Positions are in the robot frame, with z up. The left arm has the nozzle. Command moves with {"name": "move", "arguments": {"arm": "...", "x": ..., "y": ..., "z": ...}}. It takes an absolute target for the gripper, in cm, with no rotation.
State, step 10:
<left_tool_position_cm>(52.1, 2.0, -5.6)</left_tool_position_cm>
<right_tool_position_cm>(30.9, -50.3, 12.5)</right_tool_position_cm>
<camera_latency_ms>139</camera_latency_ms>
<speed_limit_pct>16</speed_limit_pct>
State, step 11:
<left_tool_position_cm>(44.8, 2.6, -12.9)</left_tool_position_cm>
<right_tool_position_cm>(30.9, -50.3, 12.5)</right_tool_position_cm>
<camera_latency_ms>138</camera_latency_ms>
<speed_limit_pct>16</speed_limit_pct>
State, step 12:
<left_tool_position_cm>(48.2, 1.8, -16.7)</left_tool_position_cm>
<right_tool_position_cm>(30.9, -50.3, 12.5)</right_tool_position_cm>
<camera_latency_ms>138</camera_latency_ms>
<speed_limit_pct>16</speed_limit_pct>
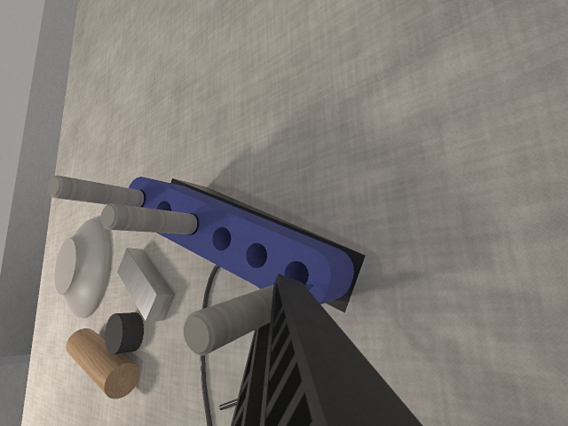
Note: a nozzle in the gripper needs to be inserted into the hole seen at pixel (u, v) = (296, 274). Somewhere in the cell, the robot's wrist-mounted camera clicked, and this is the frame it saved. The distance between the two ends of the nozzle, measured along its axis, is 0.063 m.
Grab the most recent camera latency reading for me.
138 ms
